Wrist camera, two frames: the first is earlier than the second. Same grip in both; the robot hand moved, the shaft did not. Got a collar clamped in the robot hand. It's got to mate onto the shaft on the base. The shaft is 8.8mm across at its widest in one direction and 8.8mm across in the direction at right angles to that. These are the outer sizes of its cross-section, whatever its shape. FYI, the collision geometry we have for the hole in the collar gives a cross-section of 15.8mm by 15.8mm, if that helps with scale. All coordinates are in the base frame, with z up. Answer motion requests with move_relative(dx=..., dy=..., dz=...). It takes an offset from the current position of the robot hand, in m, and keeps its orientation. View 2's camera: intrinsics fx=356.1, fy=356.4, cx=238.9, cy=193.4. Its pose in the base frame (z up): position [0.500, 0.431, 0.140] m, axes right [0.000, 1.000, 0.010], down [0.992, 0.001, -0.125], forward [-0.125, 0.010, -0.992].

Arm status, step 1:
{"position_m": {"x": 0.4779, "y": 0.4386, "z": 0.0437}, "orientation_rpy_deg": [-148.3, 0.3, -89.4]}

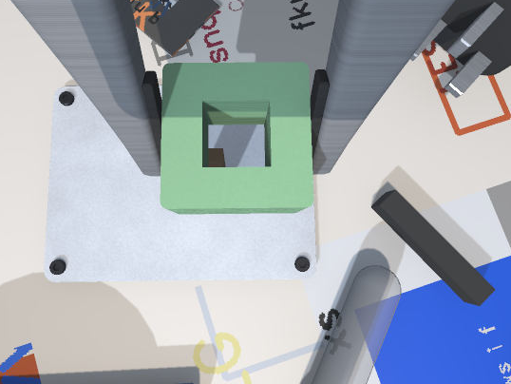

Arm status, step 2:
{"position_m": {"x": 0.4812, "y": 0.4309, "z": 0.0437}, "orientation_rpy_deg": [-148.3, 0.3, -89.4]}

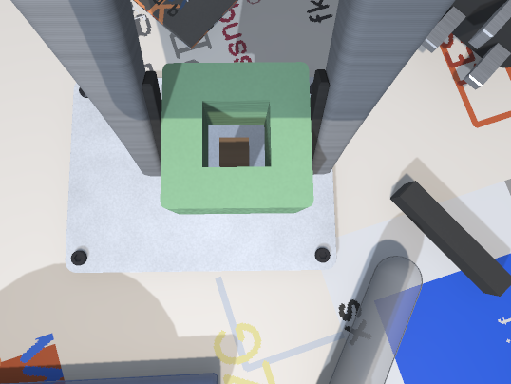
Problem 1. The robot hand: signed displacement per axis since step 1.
{"x": 0.0033, "y": -0.0077, "z": 0.0000}

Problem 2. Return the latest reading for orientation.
[-148.3, 0.3, -89.4]

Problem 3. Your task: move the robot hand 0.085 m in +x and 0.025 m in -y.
move_relative(dx=0.0850, dy=-0.0250, dz=0.0000)
